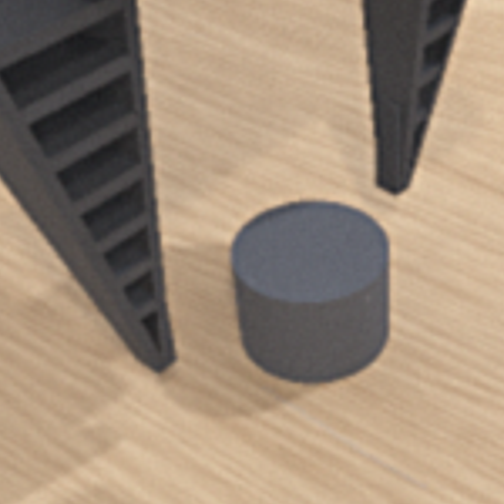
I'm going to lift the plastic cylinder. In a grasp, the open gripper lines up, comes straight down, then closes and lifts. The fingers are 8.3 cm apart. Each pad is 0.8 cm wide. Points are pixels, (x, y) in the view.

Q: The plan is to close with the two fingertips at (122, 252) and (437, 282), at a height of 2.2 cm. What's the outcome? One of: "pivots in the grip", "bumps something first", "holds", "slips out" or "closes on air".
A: holds
